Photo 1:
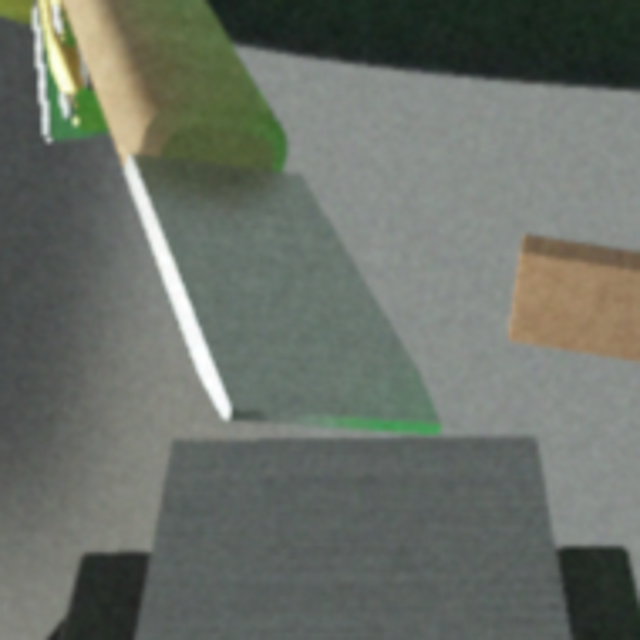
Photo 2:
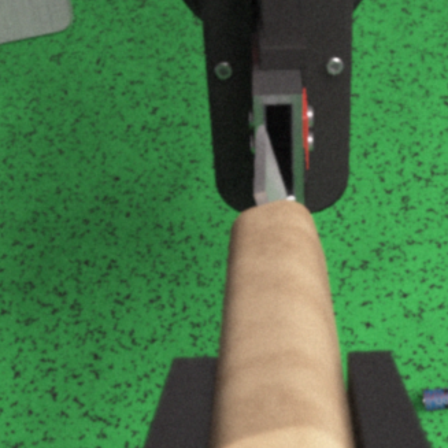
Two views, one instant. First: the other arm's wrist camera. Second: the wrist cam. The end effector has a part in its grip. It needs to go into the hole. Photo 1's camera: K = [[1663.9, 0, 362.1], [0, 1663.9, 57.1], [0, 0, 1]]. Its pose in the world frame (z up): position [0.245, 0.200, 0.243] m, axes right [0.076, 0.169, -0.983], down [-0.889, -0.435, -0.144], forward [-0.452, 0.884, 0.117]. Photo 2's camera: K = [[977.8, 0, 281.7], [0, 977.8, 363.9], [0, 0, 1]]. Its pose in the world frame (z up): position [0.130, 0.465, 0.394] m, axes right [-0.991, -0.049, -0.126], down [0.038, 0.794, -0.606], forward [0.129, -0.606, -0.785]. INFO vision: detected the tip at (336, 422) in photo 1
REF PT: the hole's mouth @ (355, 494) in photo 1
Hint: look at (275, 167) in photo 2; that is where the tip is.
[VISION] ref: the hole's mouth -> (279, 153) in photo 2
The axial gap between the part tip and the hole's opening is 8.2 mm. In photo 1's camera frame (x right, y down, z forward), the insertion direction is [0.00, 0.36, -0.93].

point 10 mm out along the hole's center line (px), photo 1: (356, 421)
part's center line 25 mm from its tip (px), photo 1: (267, 279)
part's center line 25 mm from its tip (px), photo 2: (276, 202)
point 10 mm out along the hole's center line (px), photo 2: (280, 178)
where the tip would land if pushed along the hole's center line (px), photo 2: (274, 147)
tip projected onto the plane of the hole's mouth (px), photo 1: (335, 482)
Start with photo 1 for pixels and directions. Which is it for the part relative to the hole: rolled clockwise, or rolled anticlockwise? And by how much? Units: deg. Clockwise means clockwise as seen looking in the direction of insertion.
anticlockwise, 15.8°
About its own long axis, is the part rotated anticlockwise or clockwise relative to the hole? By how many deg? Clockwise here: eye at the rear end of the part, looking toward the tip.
anticlockwise, 15.8°
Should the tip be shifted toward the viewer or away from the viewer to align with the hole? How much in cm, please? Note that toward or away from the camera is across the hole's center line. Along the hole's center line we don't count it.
away, 0.1 cm
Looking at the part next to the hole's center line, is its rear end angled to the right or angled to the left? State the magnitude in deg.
left, 16.3°
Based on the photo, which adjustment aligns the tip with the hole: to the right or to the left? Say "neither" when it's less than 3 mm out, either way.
neither
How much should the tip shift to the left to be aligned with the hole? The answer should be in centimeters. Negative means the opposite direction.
-0.2
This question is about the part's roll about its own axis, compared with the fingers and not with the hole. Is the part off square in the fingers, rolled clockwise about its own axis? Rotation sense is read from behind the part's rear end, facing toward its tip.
no
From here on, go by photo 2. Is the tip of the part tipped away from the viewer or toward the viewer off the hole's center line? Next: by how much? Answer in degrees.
away, 16.3°
